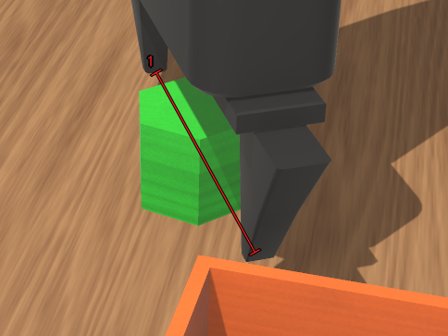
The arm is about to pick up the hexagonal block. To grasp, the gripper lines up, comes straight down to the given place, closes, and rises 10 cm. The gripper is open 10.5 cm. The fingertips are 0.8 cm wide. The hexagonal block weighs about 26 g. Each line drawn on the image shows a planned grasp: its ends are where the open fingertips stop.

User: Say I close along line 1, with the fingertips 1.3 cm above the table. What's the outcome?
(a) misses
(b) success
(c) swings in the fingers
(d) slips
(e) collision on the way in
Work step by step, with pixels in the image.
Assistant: Open fingertips: (156, 72) and (254, 252)
Way in: clear.
The fingers overlap it by 1.7 cm from their tips.
Width at the pads: 3.5 cm
Once gripped, the pads press on it about 10° from head-on.
Weight: about 26 g
Center of mass: (194, 148), 0.2 cm horizontally from the middle of where it's gripped
The pads can hold that.
Answer: b
